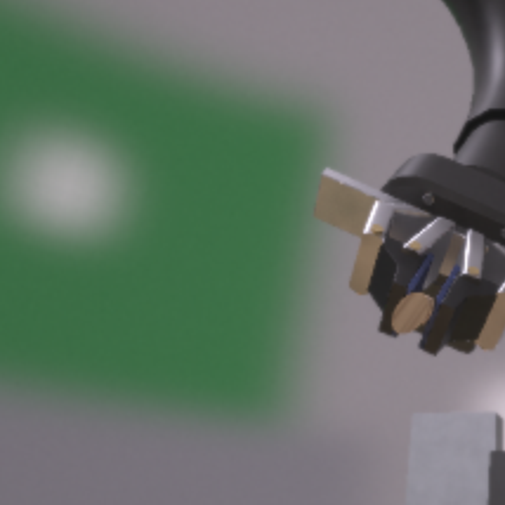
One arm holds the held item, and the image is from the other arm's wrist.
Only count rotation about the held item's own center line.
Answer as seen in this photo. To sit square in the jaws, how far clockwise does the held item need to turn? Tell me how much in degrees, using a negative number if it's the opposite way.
-12
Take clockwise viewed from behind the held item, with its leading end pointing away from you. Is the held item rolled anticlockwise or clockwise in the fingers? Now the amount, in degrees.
12° anticlockwise
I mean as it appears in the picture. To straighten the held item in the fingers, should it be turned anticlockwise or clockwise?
Anticlockwise
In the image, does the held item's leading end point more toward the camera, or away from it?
Toward
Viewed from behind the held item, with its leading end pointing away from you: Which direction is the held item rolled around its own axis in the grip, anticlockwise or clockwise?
Anticlockwise
